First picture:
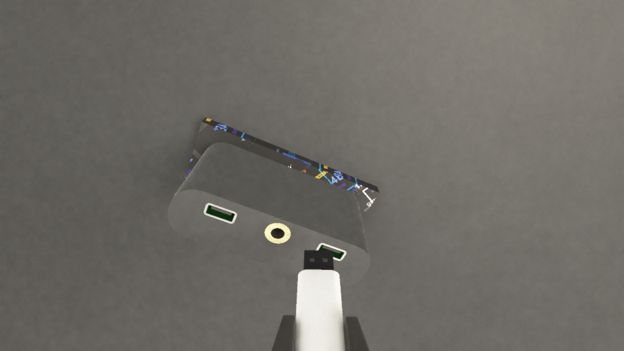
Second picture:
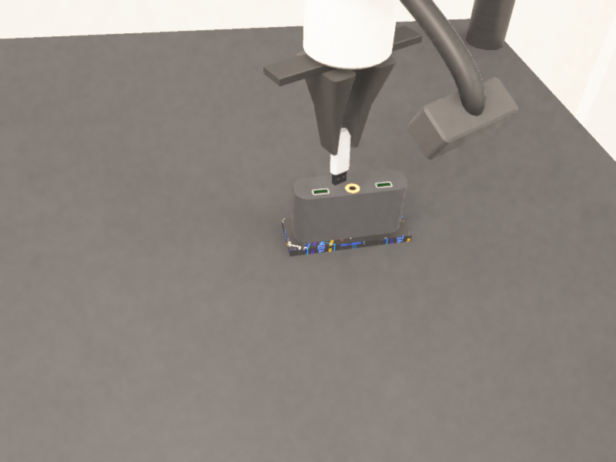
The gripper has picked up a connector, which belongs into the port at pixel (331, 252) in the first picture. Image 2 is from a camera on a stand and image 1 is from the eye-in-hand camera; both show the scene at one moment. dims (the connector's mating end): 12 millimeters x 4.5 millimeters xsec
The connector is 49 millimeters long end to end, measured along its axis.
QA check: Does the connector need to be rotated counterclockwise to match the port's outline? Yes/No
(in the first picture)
No

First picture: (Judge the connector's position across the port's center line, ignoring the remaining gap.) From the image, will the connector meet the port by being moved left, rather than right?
No

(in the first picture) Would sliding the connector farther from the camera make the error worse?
No

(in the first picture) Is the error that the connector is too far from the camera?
No

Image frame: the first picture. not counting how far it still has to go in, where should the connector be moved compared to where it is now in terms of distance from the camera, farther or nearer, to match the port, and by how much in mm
farther, 15.7 mm

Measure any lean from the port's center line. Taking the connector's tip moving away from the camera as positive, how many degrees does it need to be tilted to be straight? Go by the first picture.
3°

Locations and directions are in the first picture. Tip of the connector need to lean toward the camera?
No

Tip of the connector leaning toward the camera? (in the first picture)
Yes
